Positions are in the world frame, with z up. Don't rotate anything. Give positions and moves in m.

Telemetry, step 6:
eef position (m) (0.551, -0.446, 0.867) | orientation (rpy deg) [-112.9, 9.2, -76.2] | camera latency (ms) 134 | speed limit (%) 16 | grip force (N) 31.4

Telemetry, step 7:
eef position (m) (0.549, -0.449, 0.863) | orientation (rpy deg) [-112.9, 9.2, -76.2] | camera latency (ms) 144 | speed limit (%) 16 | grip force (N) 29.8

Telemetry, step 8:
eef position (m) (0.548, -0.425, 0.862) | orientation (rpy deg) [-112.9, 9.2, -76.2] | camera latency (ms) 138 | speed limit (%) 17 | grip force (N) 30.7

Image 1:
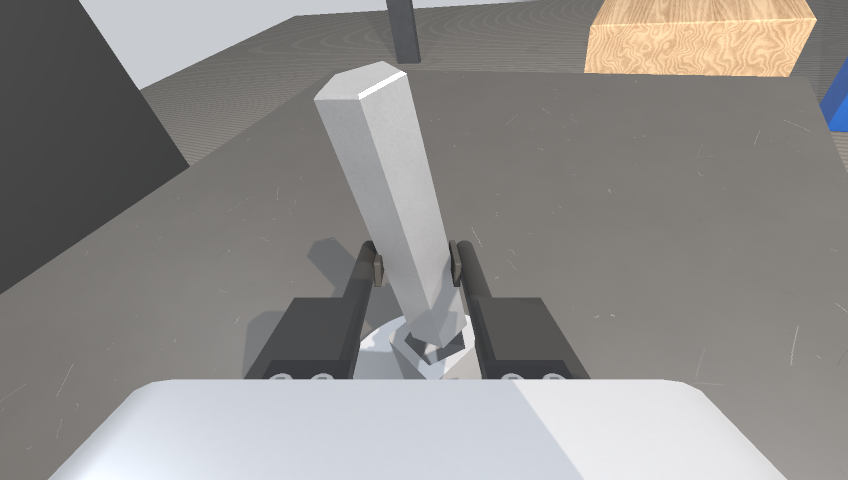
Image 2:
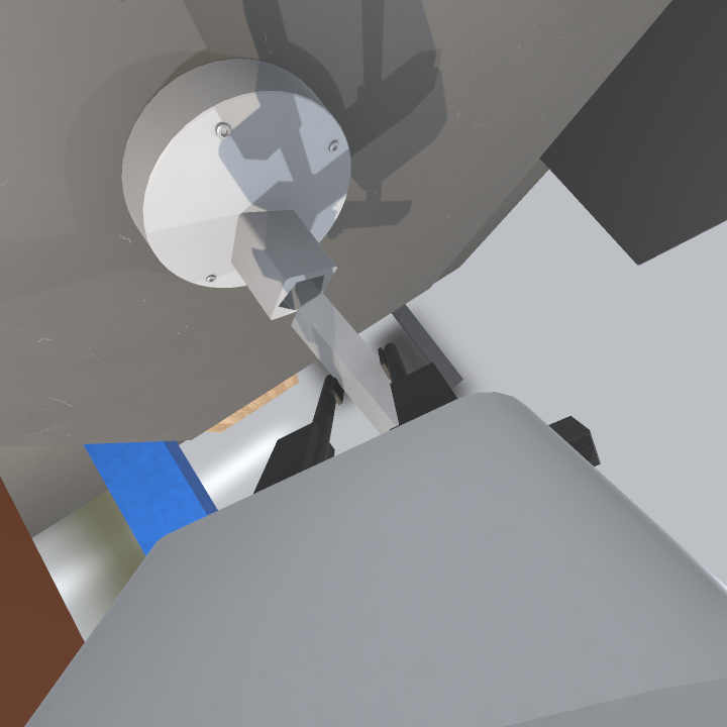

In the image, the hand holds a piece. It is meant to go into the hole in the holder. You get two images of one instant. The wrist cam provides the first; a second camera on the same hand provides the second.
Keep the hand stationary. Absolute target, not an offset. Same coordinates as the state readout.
(0.548, -0.425, 0.862)
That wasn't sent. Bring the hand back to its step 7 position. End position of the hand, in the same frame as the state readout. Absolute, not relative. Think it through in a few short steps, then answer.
Now at (0.548, -0.425, 0.862)
Move by (0.001, -0.024, 0.001)
x: 0.548 + 0.001 = 0.549
y: -0.425 - 0.024 = -0.449
z: 0.862 + 0.001 = 0.863
=> (0.549, -0.449, 0.863)
